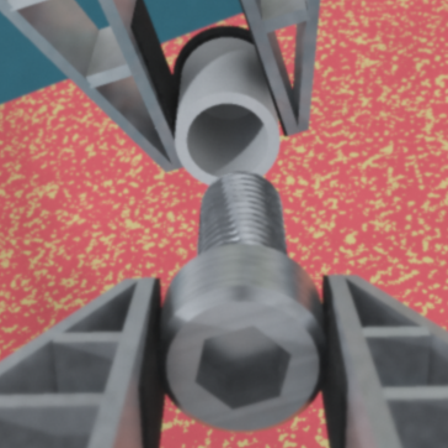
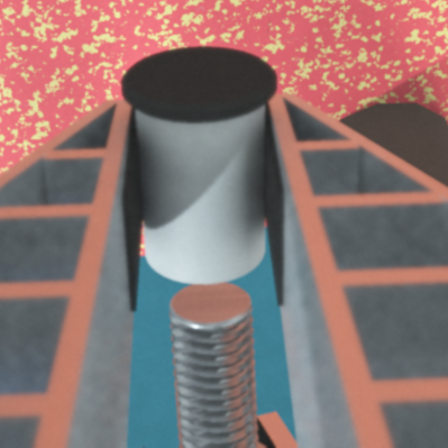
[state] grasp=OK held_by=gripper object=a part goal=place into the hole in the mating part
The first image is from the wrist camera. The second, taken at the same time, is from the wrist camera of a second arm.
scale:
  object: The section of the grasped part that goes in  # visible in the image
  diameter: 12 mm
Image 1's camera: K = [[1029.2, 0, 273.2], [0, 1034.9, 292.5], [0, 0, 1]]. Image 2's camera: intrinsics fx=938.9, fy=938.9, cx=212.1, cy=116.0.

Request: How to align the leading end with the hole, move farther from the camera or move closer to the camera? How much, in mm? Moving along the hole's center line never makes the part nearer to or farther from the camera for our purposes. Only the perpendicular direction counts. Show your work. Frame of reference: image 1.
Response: Image 1: leading end at [241, 208], hole at [227, 141]
Image 2: leading end at [210, 301], hole at [205, 248]
Let g be the gap along the axis, d the offset away from image 1's camera, and s the offset to the right in image 1
s ≈ 2.0 mm
In image 1 it looks 9.2 mm out along the axis: 0.43 g + 0.9 d - 0.01 s = 9.2
In image 2 it looks 7.4 mm out along the axis: 0.83 g - 0.53 d - 0.17 s = 7.4
Solving: g = 12.2 mm, d = 4.4 mm
Answer: 4.4 mm closer
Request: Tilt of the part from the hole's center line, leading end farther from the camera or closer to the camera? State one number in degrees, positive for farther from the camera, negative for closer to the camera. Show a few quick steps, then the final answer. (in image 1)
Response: If it were straight, the part would be seen about 29° from end-on
It's seen about 24° from end-on
Its rear end leans 29 - 24 = 5° closer to the camera, so its leading end points farther from the camera
Answer: 5
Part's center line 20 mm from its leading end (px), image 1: [242, 273]
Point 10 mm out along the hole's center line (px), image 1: [227, 172]
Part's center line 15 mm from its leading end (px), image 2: [215, 389]
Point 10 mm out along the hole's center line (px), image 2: [207, 310]
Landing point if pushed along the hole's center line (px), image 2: [207, 228]
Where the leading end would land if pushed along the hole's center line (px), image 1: [240, 168]
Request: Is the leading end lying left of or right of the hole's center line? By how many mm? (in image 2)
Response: 0.5 mm right
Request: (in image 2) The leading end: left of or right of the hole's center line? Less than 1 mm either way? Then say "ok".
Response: ok
